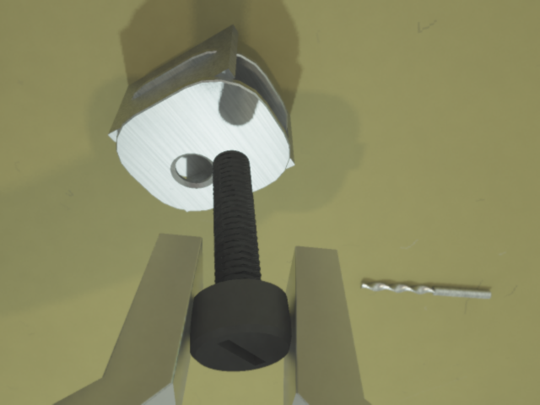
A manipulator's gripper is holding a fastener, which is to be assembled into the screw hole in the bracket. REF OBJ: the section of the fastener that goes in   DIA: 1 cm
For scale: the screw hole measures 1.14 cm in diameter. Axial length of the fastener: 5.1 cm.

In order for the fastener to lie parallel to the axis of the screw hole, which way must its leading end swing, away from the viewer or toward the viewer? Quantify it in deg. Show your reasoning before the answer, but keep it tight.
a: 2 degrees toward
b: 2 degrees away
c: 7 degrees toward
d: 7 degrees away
Leading end at (231, 163)
50 mm back along its center line: (242, 349)
If it were straight, that would be at (218, 344)
The difference has a component of 4.7 px away from the viewer
At about 2.66 px/mm, that's 4.7 / 2.66 = 1.8 mm
Its rear end leans asin(1.8 / 50) = 2° that way, so its leading end points toward the viewer
So: b
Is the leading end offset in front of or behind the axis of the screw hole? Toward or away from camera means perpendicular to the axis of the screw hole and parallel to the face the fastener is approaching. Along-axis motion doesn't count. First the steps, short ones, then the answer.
Leading end at (231, 163), screw hole at (194, 171)
Gap along the axis ≈ 11.9 mm
Pushed straight in, it lands at (233, 135)
Its miss has a component of 40.7 px toward the viewer
Scale that way ≈ 2.69 px/mm
Offset = 40.7 / 2.69 = 15.1 mm
So: In front
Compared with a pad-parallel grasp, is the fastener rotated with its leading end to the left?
Yes
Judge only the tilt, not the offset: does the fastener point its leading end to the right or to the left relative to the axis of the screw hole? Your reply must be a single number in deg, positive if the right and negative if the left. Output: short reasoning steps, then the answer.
Leading end at (231, 163)
50 mm back along its center line: (242, 349)
If it were straight, that would be at (218, 344)
The difference has a component of 25.2 px to the right
At about 5.53 px/mm, that's 25.2 / 5.53 = 4.6 mm
Its rear end leans asin(4.6 / 50) = 5° that way, so its leading end points to the left
So: -5
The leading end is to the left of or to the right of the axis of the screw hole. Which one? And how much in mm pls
Right, 9.9 mm
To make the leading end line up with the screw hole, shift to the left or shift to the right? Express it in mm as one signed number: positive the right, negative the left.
-9.9
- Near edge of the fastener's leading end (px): (233, 149)
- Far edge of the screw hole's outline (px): (192, 185)
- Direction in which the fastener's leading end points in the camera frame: [-0.10, -0.74, 0.66]
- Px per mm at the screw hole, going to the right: 3.4
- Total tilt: 6 degrees
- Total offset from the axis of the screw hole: 18.1 mm
